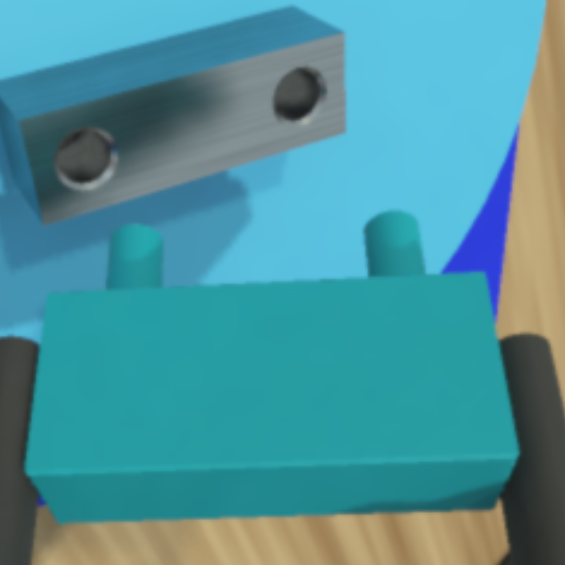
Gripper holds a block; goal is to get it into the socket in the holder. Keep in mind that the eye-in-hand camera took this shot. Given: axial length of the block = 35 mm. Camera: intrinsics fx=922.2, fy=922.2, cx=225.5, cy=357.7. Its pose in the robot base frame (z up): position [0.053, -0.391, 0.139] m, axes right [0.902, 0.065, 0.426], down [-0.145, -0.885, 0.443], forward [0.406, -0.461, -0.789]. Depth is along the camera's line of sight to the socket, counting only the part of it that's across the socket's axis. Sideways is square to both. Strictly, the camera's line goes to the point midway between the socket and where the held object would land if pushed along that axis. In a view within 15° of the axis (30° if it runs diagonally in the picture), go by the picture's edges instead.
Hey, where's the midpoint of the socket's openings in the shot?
[197, 127]

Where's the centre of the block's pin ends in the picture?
[262, 231]

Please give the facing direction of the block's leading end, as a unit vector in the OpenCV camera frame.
[0.00, -0.85, 0.53]

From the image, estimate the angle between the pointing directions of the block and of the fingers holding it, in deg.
0°

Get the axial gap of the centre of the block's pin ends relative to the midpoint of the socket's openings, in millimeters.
17.9 mm

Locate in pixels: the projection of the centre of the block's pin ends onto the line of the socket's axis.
[260, 179]

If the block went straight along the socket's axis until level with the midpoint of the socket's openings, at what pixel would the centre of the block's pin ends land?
[201, 175]

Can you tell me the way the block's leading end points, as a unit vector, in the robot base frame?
[0.34, 0.51, -0.79]

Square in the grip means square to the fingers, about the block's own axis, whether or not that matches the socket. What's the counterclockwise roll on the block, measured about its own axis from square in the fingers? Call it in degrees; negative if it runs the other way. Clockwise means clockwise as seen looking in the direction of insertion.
4

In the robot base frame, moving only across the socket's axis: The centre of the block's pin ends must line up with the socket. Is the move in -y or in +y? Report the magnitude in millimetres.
+y, 6.9 mm

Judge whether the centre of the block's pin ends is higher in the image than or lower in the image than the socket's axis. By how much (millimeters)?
lower, 4.5 mm

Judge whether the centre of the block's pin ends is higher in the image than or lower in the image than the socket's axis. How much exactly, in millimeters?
lower, 4.5 mm

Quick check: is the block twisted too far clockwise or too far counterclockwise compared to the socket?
counterclockwise

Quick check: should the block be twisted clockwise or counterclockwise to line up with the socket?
clockwise

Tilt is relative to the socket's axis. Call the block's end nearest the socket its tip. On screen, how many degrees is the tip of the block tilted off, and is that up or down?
33°, up

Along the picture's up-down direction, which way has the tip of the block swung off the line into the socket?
Upward

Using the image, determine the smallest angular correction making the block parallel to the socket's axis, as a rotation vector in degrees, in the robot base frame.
[-26, 21, 3]

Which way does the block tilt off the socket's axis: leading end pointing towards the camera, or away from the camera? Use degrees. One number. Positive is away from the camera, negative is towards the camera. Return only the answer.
0

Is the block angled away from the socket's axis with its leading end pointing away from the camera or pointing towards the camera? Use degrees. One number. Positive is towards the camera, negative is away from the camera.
0

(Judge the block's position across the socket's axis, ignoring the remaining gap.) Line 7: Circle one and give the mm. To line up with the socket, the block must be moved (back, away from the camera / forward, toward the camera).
Forward, toward the camera, 5.5 mm
